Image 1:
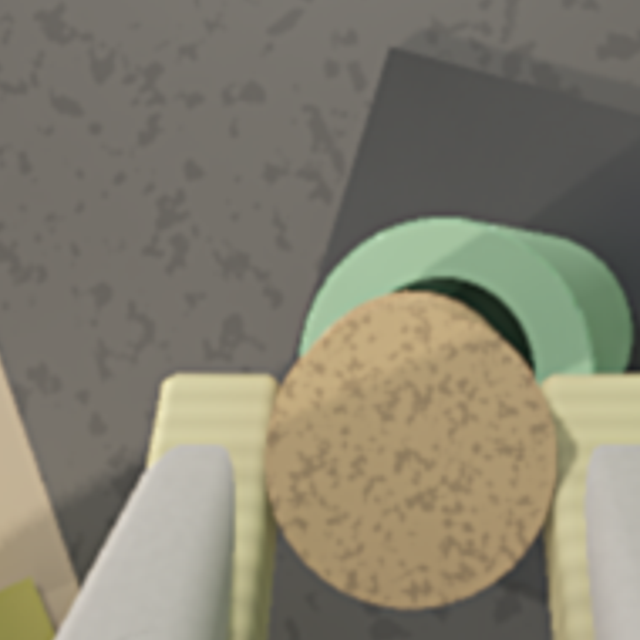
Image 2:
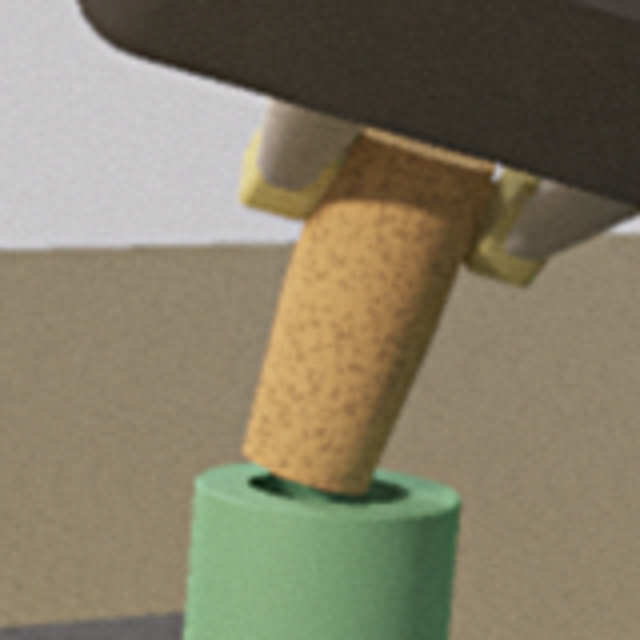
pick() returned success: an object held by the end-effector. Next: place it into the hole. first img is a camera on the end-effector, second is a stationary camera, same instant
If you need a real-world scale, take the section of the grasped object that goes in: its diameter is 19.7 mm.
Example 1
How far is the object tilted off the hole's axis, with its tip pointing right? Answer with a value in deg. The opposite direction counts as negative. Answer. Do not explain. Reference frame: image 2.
-14
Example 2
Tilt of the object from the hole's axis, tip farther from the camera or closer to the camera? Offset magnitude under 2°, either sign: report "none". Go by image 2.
none
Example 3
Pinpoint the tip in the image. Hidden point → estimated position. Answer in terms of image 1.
(410, 368)
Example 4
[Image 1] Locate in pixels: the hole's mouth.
(442, 370)
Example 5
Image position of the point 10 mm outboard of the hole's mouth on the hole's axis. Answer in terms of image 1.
(422, 379)
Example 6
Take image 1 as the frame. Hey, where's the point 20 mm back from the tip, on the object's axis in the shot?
(410, 399)
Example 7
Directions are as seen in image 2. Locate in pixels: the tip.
(305, 470)
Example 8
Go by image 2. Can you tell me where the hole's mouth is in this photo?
(328, 487)
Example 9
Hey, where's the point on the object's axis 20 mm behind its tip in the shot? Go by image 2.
(356, 319)
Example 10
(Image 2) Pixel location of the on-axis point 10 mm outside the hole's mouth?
(335, 409)
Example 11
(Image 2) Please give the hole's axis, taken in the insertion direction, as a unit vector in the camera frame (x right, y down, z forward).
[-0.05, 0.97, 0.25]
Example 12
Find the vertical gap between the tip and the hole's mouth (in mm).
2.0
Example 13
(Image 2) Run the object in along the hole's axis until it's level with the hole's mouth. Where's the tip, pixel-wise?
(303, 486)
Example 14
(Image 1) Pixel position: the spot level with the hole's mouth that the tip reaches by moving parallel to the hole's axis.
(415, 366)
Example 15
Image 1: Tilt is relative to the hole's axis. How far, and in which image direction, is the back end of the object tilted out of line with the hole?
14° to the right
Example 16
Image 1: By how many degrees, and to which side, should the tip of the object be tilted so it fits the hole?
14° to the right
